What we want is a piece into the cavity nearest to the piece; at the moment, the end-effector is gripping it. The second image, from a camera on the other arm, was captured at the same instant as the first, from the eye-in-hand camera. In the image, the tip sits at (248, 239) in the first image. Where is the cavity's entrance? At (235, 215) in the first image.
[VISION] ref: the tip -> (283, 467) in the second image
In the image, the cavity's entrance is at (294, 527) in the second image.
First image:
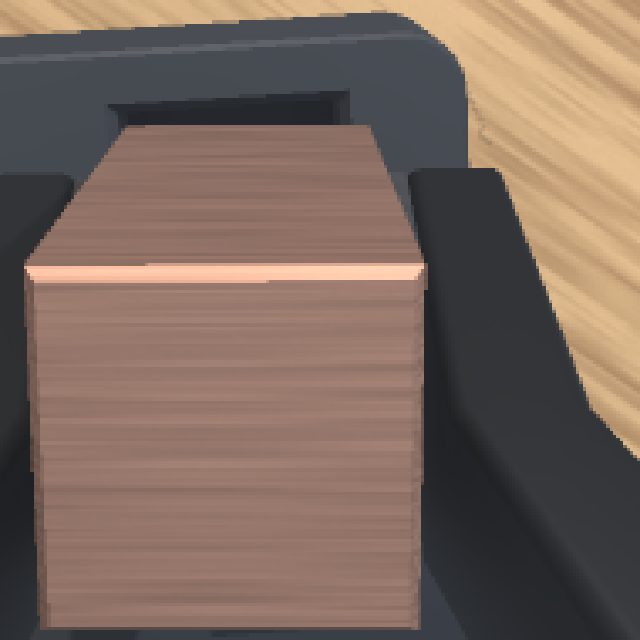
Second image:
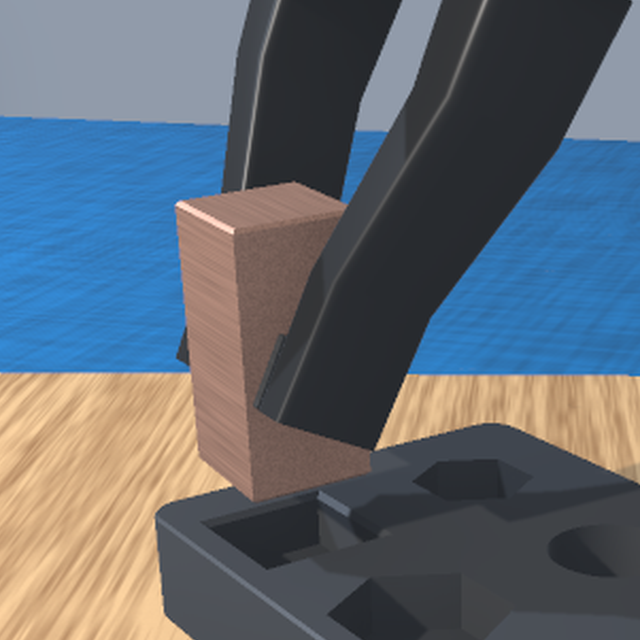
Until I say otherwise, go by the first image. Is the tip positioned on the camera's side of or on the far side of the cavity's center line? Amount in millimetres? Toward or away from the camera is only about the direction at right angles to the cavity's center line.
Camera's side, 1.0 mm
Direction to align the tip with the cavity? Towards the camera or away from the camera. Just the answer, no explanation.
Away
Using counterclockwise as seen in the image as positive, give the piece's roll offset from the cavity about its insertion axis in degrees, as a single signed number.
-3
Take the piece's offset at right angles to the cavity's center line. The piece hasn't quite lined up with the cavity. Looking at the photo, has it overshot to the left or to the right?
It has overshot to the right.
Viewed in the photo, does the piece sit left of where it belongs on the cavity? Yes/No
No
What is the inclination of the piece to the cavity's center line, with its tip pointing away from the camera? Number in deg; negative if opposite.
+1
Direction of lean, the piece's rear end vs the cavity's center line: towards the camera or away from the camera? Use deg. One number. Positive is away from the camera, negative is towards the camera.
-1
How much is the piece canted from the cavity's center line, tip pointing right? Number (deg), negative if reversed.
+2
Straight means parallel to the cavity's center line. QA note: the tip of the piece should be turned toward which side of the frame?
Left
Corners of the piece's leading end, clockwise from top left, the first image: (135, 131), (360, 130), (358, 344), (141, 344)
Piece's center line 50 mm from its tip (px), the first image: (230, 418)
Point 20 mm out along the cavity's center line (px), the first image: (234, 264)
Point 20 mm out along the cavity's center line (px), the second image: (289, 441)
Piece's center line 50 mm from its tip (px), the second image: (268, 237)
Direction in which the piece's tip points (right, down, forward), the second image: [0.03, 0.88, 0.47]
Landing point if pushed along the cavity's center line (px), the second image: (287, 526)
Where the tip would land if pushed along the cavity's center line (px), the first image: (248, 208)
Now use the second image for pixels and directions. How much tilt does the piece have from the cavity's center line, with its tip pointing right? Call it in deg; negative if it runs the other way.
0
